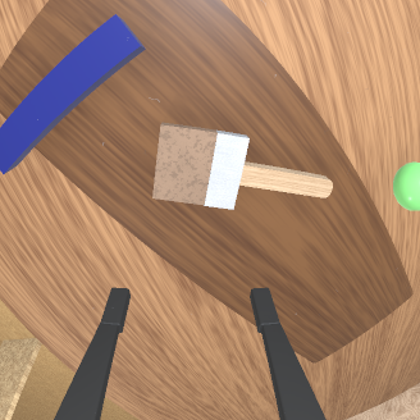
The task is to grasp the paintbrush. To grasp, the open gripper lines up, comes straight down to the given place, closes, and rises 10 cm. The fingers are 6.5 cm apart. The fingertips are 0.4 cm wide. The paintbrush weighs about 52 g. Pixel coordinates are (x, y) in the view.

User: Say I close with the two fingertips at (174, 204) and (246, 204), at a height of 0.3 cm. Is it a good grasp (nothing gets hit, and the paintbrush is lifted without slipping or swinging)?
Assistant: No.
